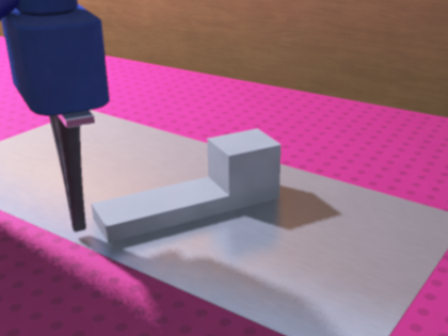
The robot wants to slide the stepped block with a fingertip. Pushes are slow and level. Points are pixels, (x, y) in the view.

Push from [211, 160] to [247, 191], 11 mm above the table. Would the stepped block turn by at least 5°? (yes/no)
yes
